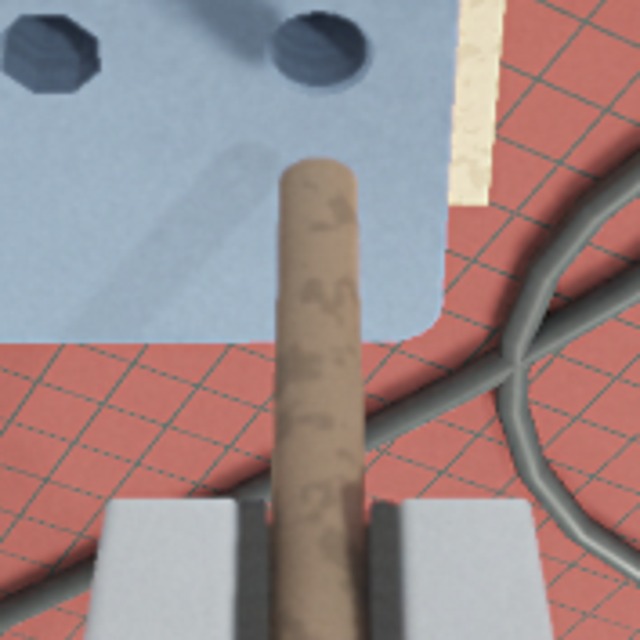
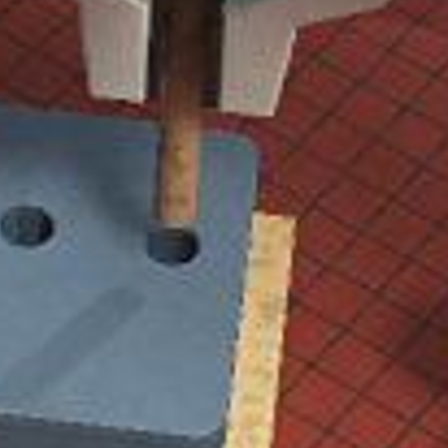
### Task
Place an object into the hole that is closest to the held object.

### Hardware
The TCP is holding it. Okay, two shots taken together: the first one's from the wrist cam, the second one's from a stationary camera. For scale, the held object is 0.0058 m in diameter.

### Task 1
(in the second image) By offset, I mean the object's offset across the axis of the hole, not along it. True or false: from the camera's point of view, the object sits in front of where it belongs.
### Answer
True
